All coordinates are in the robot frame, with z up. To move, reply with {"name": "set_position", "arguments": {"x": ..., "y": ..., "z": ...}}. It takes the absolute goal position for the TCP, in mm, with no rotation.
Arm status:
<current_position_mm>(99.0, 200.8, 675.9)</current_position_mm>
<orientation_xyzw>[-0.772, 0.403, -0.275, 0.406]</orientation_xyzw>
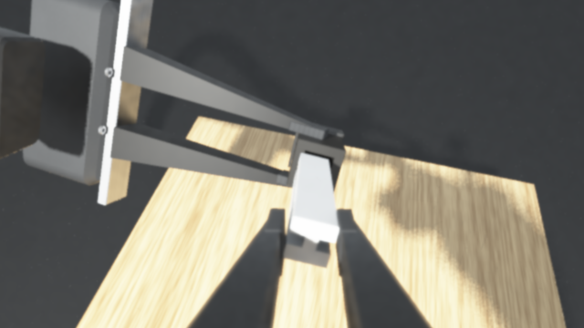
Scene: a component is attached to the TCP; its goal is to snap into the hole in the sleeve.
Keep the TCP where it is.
{"name": "set_position", "arguments": {"x": 99.0, "y": 200.8, "z": 675.9}}
